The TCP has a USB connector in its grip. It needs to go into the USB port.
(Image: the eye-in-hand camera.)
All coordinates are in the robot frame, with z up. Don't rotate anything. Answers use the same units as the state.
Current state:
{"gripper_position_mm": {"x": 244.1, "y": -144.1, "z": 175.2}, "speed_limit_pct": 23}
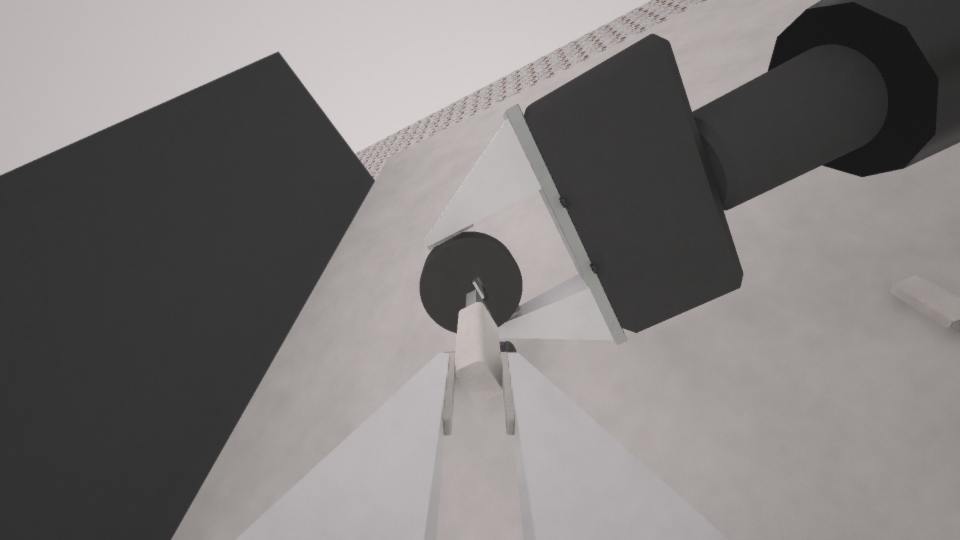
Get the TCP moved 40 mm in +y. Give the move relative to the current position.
{"x": 0.0, "y": 40.0, "z": 0.0}
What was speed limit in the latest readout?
23%
